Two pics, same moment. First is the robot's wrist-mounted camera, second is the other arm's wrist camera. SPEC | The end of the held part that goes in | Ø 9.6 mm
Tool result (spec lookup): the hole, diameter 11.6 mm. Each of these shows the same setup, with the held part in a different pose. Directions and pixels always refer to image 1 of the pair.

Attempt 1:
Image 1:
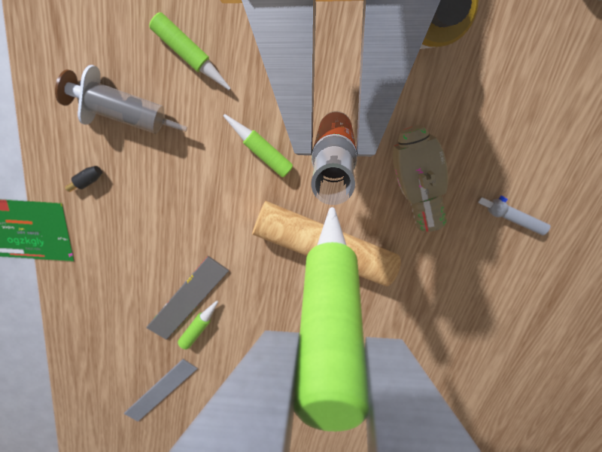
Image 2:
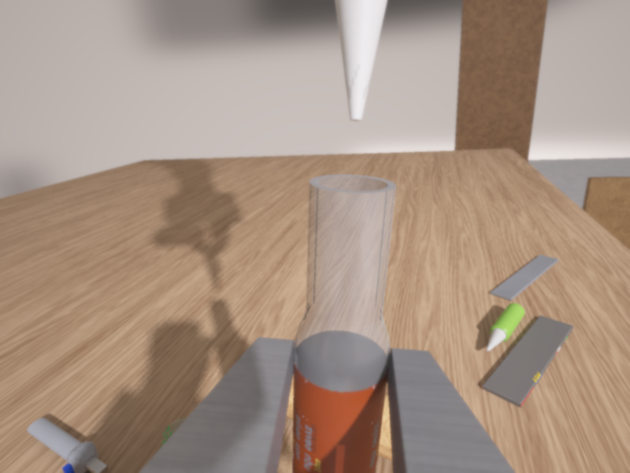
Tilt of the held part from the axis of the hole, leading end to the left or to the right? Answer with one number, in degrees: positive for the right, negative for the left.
-1.2

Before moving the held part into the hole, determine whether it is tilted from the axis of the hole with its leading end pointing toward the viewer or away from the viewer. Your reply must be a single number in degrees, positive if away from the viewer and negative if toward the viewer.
-11.5

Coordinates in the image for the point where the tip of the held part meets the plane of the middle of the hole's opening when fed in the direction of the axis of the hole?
(332, 198)

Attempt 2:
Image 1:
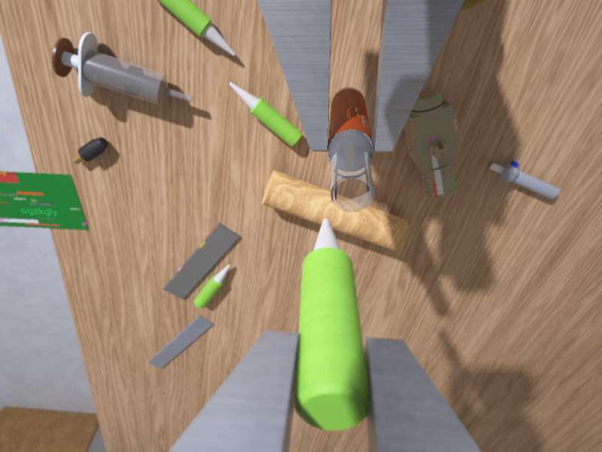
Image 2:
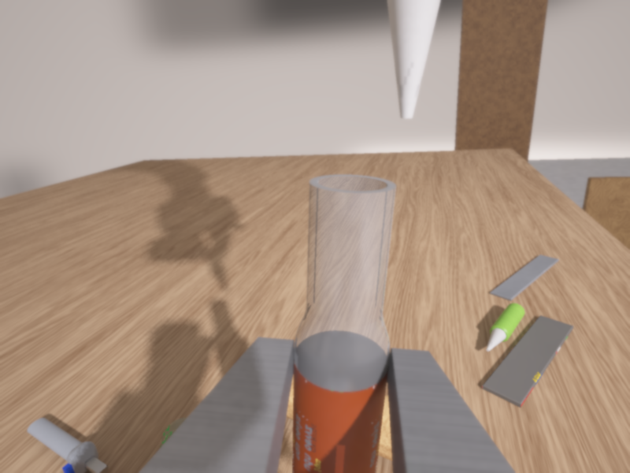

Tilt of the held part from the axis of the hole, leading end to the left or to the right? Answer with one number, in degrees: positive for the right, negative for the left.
-3.2

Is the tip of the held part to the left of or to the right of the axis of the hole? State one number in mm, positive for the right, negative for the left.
-8

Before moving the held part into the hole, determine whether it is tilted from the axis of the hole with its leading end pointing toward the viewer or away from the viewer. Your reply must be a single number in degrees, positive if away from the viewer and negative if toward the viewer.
2.8

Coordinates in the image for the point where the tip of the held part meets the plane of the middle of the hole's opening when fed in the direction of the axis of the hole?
(327, 203)
